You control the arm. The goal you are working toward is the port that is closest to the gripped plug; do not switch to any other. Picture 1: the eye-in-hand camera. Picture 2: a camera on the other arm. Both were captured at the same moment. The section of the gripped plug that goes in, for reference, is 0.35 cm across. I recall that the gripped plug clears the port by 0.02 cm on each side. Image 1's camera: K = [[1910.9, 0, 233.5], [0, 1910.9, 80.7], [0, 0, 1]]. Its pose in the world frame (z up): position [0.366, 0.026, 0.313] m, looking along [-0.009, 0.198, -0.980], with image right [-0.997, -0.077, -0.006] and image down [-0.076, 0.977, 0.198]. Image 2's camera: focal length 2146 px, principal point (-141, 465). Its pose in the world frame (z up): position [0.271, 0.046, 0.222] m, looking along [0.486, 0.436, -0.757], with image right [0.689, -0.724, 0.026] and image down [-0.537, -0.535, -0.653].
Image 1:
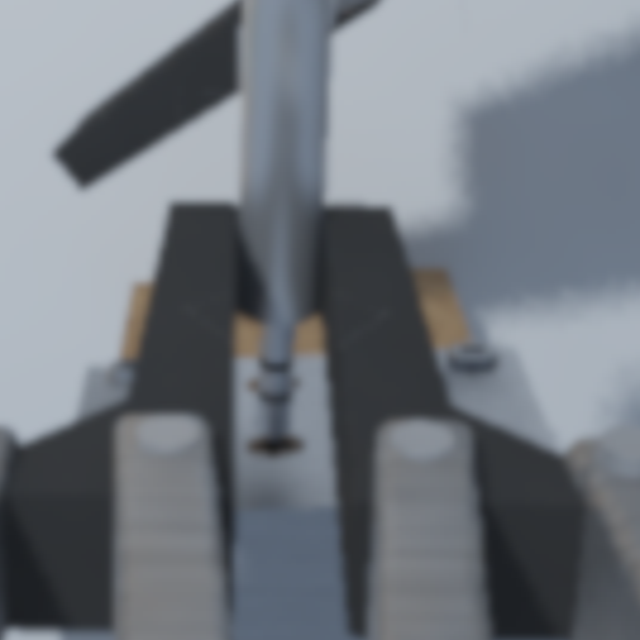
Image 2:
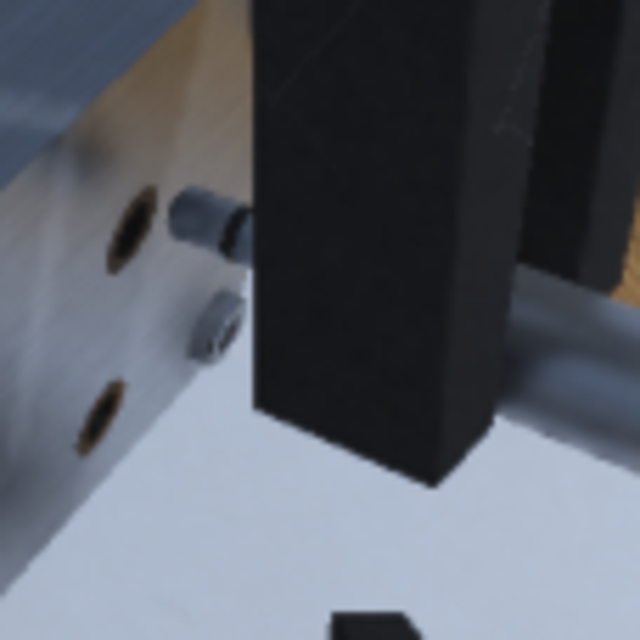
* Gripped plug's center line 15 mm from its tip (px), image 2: (394, 295)
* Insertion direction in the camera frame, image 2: [-0.80, -0.46, 0.37]
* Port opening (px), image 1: (275, 445)
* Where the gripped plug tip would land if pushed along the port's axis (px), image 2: (139, 190)
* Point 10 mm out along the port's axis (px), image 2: (270, 299)
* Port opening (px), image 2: (131, 230)
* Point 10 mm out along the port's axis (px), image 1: (271, 351)
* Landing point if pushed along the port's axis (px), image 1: (275, 458)
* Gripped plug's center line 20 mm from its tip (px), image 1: (280, 250)

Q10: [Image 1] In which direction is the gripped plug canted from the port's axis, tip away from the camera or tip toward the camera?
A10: Away

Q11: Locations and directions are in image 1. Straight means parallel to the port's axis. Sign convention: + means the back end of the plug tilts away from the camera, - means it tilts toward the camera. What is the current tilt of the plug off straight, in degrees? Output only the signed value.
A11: -9

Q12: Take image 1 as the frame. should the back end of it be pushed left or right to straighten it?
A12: left
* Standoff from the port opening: 2.8 mm
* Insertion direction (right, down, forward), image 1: [0.05, 0.98, 0.20]
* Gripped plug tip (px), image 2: (178, 209)

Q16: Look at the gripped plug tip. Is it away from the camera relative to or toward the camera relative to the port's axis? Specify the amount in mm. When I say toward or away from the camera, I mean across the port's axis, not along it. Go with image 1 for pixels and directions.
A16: 3.3 mm toward
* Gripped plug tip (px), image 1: (273, 431)
